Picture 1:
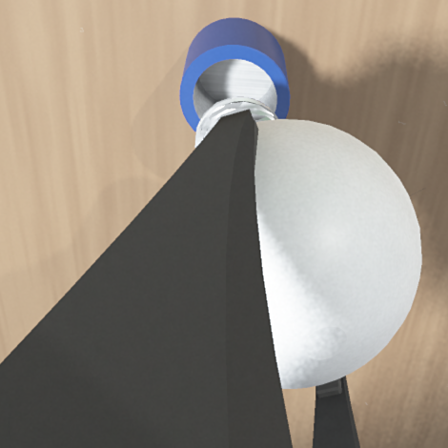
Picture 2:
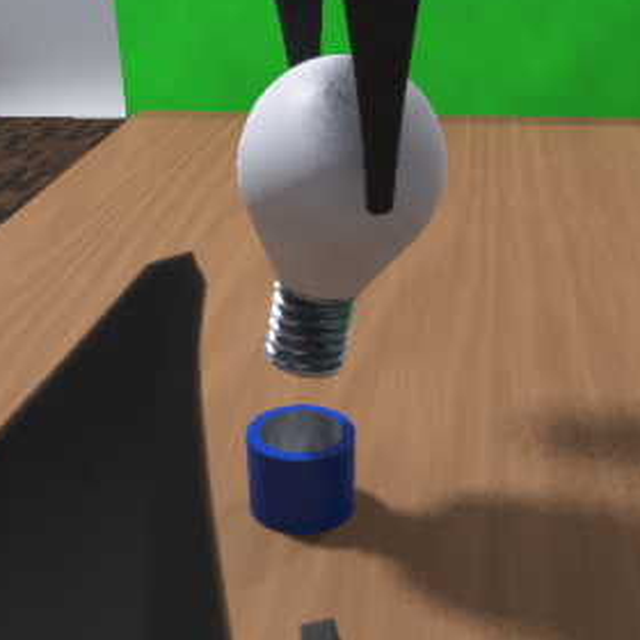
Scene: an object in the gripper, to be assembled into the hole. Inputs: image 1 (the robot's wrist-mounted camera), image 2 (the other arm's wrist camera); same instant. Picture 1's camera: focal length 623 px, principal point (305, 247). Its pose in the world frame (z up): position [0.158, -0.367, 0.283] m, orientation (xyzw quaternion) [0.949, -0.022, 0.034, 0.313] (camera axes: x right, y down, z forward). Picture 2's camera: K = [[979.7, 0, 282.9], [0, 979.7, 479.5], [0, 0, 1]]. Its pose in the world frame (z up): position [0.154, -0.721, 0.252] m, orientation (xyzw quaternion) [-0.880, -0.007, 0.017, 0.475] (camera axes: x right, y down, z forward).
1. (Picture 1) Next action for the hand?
Tilt the object's rear end 11 degrees left, pivoting on its leading end. Shift the object 1 mm left. Then guide it straight in.
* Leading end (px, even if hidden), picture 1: (238, 136)
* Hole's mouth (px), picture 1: (235, 100)
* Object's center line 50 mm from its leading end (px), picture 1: (277, 230)
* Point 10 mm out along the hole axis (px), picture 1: (234, 113)
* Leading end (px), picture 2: (303, 359)
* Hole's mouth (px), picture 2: (300, 431)
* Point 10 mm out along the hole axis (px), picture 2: (300, 403)
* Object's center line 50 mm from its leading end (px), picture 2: (334, 201)
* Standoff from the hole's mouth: 26 mm
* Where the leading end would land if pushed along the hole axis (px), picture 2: (304, 431)
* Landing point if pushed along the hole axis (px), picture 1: (238, 101)
